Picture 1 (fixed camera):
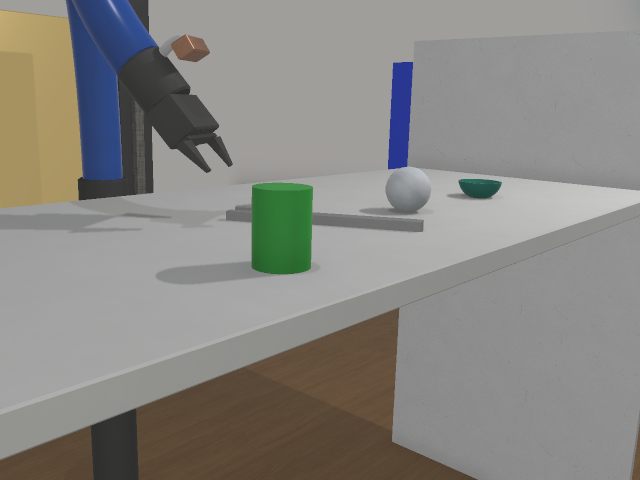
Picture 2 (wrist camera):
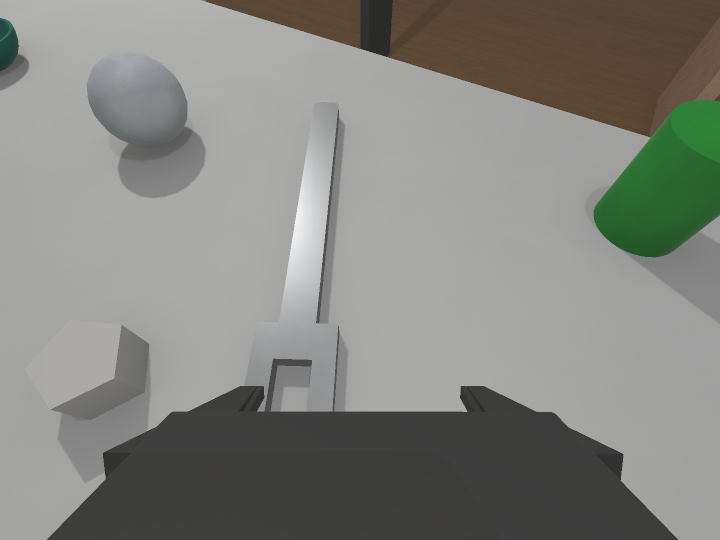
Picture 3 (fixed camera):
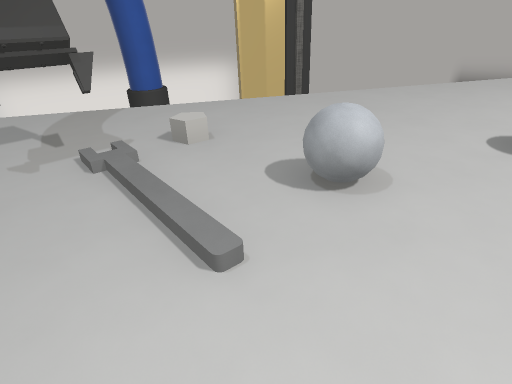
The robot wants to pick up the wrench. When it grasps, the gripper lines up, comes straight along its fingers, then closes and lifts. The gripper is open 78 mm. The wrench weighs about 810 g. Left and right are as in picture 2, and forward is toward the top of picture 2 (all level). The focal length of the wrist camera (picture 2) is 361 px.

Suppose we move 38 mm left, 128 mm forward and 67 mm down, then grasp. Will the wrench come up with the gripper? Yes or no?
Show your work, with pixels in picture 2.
Open fingertips: [258, 235] and [363, 235]
Their height above the table: 10 mm
Way in: clear.
The fingers overlap it by 7 mm from their tips.
Width at the pads: 23 mm
Once gripped, the pads press on it head-on.
Weight: about 810 g
Center of mass: [310, 235]
The pads can hold that.
Answer: Yes

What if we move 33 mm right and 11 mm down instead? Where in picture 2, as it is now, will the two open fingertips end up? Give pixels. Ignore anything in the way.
[346, 396] and [530, 397]

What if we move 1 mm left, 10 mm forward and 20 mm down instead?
[275, 379] and [445, 379]

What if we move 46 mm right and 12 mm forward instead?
[377, 361] and [565, 361]

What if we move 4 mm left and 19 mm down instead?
[264, 401] and [440, 401]
